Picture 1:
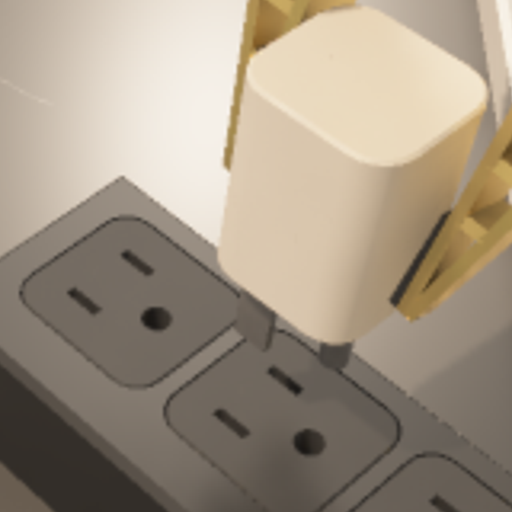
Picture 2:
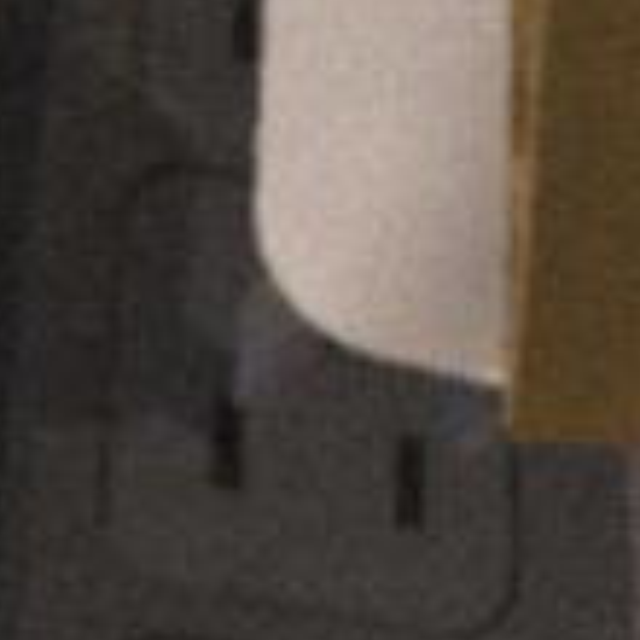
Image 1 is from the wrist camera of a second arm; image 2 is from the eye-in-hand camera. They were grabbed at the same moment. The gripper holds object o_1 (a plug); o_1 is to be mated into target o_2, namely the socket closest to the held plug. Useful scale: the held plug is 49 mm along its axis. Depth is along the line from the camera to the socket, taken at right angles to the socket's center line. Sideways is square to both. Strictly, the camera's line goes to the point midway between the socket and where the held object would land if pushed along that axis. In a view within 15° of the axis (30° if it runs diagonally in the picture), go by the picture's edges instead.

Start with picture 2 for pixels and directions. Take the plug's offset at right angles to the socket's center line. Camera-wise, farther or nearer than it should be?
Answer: Nearer

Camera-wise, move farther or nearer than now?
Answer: Farther

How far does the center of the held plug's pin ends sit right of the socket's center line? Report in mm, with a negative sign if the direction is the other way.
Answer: -2.2

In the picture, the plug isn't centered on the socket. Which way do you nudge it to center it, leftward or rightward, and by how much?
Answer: Rightward, 2.2 mm
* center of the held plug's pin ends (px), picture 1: (304, 338)
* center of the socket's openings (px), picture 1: (282, 420)
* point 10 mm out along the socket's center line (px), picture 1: (291, 382)
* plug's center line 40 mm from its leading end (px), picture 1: (353, 135)
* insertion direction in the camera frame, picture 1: [-0.02, 0.53, 0.85]
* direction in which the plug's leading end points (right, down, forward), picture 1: [-0.03, 0.55, 0.83]
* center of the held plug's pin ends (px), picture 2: (357, 303)
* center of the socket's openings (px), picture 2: (322, 392)
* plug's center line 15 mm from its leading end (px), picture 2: (479, 168)
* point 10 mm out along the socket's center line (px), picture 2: (391, 323)
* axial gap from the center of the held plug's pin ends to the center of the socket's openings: 14.8 mm
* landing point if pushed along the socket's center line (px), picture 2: (257, 410)
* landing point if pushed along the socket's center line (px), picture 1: (289, 396)
